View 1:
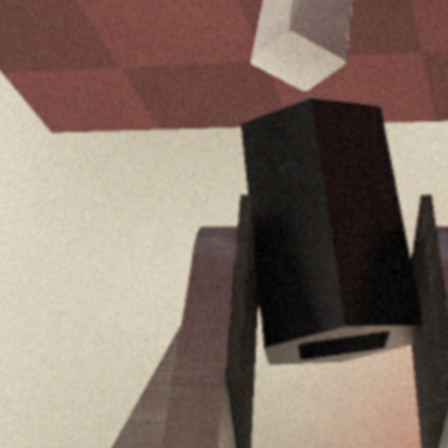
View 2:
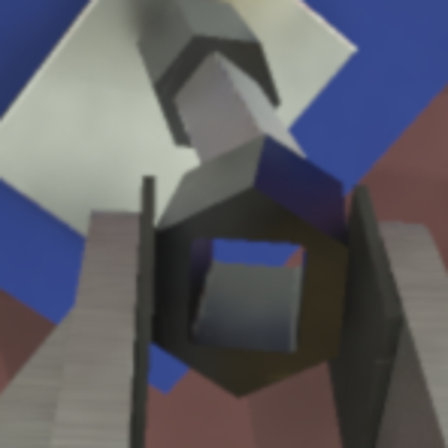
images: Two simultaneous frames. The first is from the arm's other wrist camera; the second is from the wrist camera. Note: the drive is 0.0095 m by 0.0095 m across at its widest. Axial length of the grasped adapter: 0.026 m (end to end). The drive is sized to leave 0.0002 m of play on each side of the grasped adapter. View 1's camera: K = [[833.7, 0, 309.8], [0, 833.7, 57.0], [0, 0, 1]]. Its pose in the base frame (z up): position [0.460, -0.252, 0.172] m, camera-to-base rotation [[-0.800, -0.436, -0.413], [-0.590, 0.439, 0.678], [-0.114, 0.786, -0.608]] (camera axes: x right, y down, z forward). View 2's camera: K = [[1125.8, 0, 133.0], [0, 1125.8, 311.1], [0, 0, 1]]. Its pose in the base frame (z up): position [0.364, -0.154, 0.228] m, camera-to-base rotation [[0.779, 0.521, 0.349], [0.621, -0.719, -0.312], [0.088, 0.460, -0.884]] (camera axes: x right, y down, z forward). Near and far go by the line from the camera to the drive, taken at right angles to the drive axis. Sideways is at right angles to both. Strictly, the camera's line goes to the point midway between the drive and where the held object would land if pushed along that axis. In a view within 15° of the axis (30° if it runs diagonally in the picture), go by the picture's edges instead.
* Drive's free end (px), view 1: (297, 62)
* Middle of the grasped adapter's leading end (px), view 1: (311, 131)
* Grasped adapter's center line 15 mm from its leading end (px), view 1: (328, 247)
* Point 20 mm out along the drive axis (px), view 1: (276, 195)
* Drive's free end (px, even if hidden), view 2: (268, 190)
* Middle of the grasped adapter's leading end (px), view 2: (259, 221)
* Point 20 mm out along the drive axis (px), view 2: (306, 262)
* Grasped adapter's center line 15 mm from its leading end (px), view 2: (252, 260)
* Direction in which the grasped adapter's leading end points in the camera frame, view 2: [0.15, -0.32, 0.93]
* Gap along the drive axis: 10.3 mm
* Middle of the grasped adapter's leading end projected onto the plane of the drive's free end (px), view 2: (243, 187)
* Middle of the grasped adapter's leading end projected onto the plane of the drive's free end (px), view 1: (320, 66)
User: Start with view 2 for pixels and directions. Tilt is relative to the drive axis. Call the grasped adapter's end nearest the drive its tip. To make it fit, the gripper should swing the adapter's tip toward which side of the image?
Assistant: Left
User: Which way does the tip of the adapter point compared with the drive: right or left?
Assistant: Right
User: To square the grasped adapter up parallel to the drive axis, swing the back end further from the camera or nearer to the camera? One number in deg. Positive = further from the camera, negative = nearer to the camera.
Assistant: 14
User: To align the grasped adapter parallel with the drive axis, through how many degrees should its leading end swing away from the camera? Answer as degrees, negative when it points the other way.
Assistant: -14
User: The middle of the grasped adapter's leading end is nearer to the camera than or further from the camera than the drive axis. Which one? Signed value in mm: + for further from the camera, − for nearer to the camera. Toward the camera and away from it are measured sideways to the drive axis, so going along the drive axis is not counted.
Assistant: -1.8
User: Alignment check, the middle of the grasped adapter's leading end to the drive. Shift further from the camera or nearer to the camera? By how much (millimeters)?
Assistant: 1.8 mm further
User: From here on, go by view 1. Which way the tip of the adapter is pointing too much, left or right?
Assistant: It points too much to the left.
